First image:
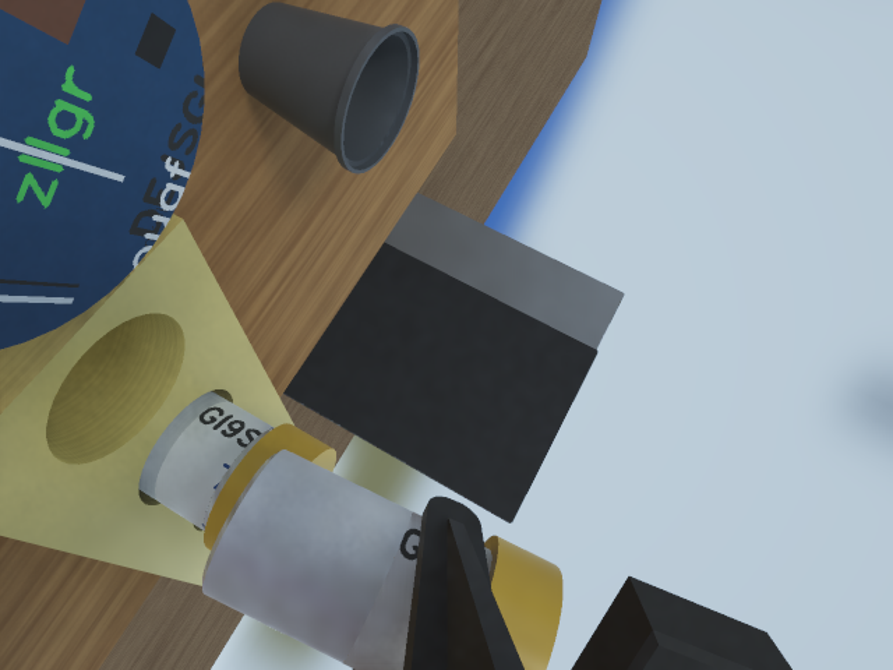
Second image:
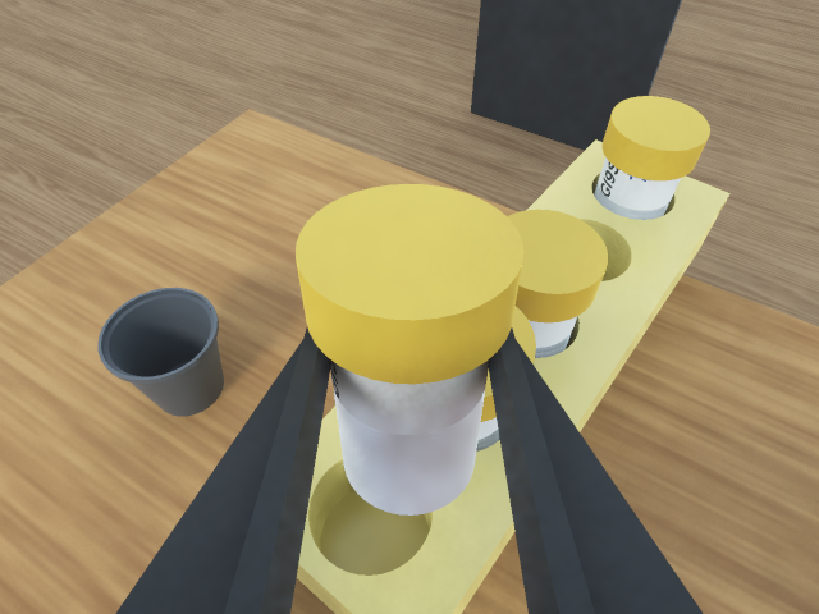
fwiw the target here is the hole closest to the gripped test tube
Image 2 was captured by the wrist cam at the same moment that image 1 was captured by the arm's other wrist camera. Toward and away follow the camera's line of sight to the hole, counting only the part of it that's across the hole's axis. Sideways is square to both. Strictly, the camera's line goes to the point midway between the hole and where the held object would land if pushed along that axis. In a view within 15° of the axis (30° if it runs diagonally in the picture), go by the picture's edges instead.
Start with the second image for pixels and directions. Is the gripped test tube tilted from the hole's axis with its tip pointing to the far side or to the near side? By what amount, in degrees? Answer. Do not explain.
Near side, 9 deg

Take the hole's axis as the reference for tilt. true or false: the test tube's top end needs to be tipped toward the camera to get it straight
true
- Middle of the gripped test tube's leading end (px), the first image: [243, 516]
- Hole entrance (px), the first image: [123, 388]
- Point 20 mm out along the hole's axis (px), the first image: [208, 440]
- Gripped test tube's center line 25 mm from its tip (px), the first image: [365, 577]
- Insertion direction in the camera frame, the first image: [-0.87, -0.46, 0.17]
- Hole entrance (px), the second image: [370, 509]
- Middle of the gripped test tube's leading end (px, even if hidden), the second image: [409, 456]
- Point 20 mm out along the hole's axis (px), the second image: [366, 478]
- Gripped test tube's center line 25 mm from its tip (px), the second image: [409, 380]
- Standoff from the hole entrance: 31.9 mm
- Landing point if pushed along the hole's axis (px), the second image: [409, 509]
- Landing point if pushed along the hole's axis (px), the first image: [108, 432]
